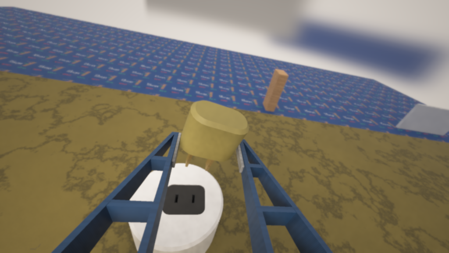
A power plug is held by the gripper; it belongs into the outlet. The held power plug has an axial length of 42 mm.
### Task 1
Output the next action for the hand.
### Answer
Swing the power plug's upper end 12° left and 5° away from the camera, pivoting on its leading end. Move the power plug 0.0053 m left and 0.0022 m away from the camera. Then guide it straight in.
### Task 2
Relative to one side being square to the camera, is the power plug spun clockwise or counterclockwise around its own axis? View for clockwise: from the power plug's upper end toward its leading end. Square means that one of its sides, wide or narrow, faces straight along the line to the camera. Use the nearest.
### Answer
counterclockwise
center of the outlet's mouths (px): (185, 198)
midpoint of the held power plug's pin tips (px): (196, 165)
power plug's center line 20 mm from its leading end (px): (207, 144)
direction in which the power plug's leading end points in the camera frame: [-0.39, 0.71, 0.59]
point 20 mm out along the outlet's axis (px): (186, 182)
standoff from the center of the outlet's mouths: 0.0415 m
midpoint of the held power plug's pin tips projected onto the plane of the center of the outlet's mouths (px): (191, 201)
